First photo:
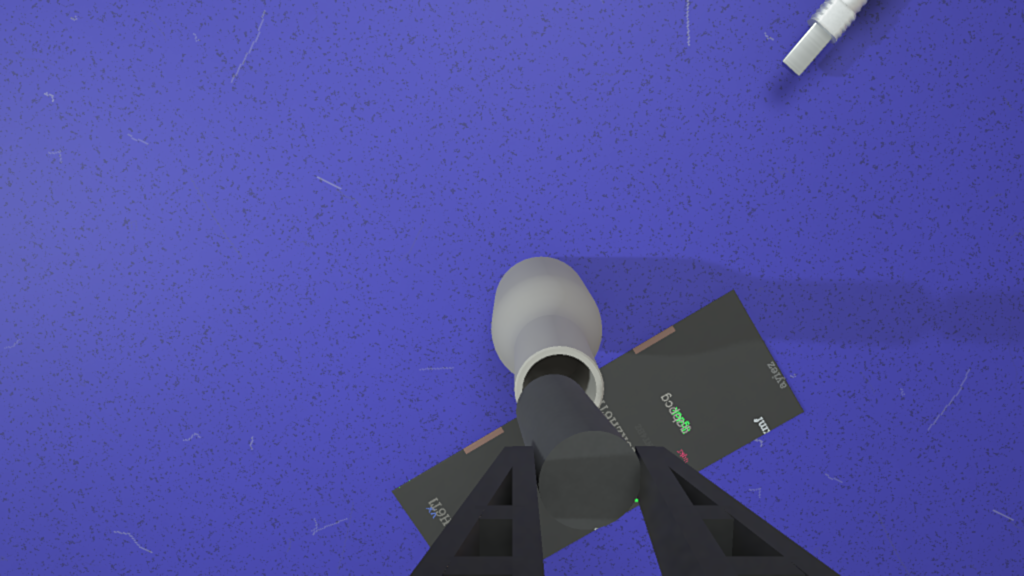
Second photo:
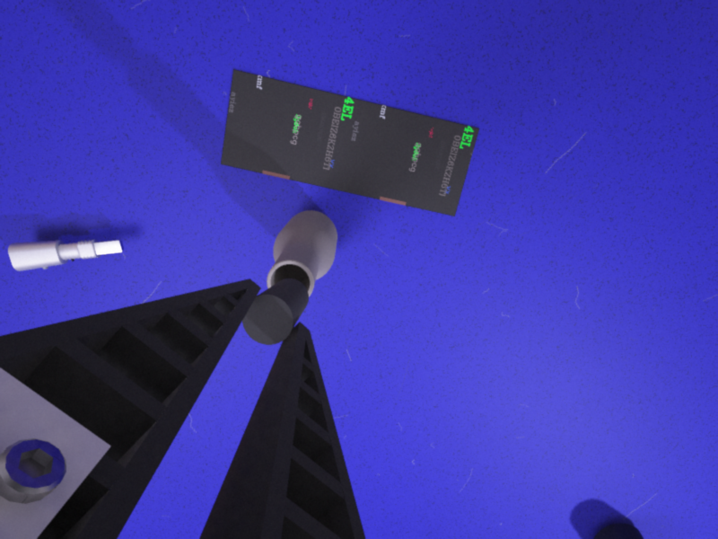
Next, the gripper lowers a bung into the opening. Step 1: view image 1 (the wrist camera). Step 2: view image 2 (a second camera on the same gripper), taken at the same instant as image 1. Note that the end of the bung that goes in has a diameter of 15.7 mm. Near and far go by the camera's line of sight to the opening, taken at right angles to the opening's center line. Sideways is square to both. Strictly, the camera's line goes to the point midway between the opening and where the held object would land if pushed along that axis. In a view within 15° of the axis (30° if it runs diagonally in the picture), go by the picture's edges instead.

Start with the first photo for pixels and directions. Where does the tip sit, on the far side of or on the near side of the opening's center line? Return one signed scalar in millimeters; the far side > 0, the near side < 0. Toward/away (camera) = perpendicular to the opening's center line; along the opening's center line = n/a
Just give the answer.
-1

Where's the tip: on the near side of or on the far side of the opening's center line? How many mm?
Near side, 1 mm

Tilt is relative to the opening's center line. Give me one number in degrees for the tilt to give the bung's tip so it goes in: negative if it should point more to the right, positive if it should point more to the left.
-7.5°

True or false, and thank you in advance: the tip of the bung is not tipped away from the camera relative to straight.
True

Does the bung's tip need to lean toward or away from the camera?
It needs to lean away from the camera.

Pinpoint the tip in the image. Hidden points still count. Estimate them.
(552, 409)

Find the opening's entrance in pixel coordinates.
(559, 390)

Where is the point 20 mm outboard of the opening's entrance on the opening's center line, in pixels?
(566, 423)

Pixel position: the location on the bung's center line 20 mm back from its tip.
(573, 449)

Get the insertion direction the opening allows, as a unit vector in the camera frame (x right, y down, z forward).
[0.00, -0.16, 0.99]

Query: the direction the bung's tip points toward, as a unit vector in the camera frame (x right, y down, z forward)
[-0.13, -0.17, 0.98]

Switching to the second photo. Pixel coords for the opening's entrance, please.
(290, 283)

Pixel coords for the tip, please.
(290, 296)

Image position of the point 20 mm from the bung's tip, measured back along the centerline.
(277, 310)

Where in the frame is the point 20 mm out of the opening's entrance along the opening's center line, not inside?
(283, 298)

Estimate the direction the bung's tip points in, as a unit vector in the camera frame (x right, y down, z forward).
[0.07, -0.17, 0.98]

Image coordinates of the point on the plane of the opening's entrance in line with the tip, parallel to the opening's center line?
(294, 287)

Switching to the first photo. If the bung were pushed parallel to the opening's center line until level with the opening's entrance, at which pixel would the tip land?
(548, 389)
